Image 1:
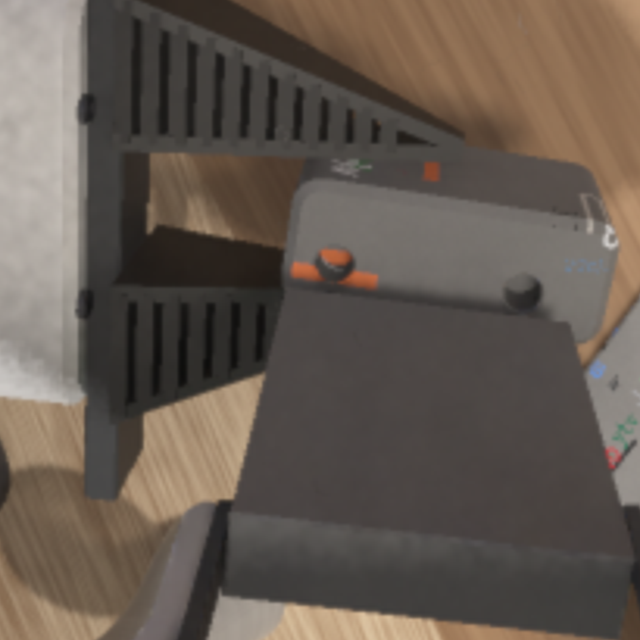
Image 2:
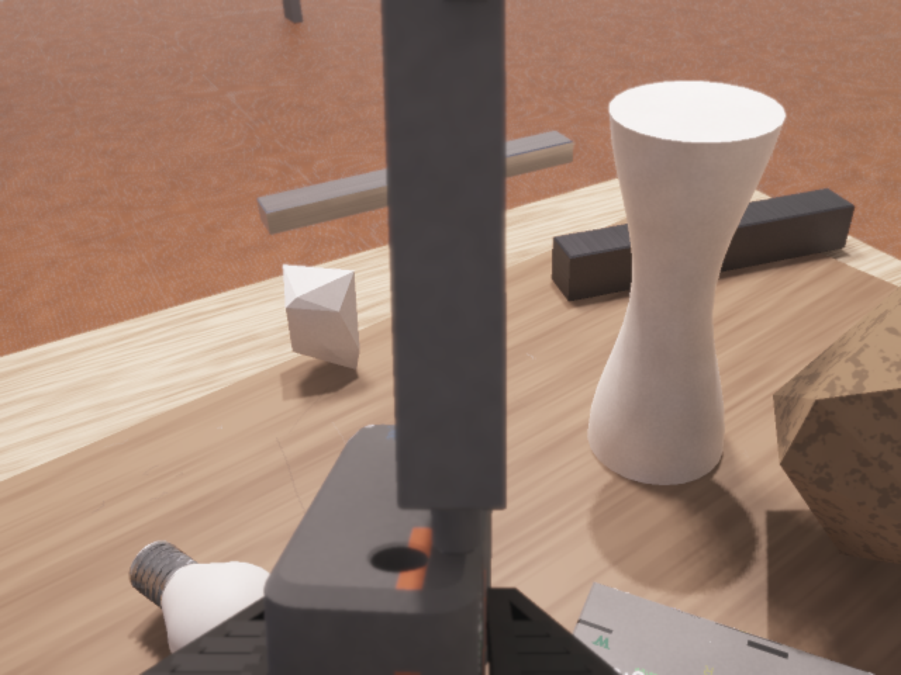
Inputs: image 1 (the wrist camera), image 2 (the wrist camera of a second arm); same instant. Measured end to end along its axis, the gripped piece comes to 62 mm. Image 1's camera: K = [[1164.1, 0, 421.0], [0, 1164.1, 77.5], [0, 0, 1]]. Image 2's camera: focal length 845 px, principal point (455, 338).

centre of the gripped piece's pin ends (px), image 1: (423, 315)
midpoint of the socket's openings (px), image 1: (429, 279)
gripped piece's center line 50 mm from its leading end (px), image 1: (427, 510)
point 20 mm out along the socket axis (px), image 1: (428, 342)
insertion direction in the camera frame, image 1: [0.01, -0.27, 0.96]
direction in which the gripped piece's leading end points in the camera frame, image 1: [-0.01, -0.25, 0.97]
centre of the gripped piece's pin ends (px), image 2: (463, 490)
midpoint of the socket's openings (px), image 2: (416, 498)
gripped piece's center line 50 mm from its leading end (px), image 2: (456, 55)
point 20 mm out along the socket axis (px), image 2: (416, 337)
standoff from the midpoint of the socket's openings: 1.2 mm
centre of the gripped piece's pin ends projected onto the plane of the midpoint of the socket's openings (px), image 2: (463, 499)
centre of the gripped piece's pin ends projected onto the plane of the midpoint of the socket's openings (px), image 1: (423, 311)
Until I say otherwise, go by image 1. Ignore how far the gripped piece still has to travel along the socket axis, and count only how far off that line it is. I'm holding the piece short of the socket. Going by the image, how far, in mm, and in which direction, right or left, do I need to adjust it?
0.8 mm, right
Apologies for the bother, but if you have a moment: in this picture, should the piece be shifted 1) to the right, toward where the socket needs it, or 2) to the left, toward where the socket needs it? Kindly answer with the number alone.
1
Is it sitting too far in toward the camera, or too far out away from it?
Too far out away from it
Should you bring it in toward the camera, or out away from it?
In toward the camera
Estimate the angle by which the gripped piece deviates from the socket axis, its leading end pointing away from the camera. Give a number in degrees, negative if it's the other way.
1
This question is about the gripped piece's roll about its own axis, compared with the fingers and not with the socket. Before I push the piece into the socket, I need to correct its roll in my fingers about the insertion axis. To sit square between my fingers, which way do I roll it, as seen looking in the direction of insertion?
Counterclockwise
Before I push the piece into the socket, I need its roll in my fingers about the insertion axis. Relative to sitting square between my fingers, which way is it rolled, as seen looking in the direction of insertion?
Clockwise
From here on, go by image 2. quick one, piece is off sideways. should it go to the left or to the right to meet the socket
to the left
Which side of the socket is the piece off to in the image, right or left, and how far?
Right, 5.6 mm
